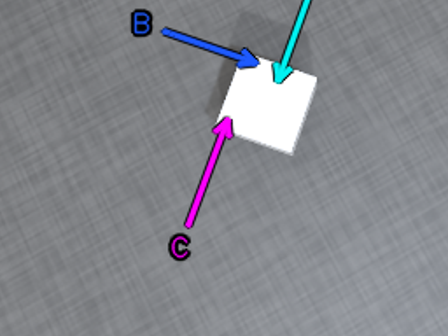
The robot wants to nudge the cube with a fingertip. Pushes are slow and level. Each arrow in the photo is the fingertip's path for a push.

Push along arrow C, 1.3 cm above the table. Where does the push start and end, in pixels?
From (188, 225) to (227, 120)

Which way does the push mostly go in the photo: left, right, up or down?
up

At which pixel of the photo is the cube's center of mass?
(268, 106)

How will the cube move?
It slides, and turns clockwise by about 15° (seen from above).
